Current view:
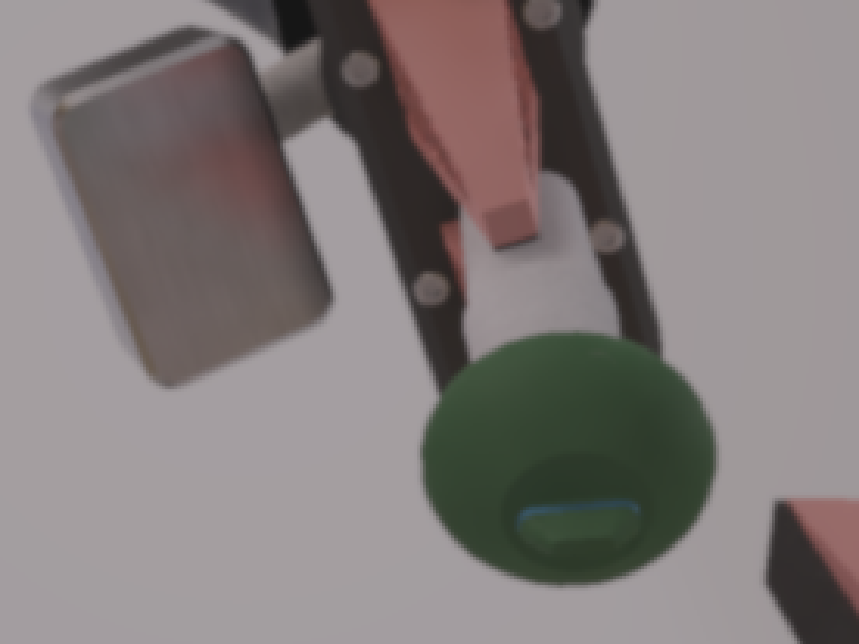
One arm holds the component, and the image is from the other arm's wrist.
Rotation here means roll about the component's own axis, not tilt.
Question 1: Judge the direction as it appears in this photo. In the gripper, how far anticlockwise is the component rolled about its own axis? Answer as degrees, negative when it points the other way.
-10.4

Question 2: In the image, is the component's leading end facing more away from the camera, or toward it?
Toward

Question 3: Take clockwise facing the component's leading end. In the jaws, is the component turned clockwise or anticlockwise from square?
Clockwise
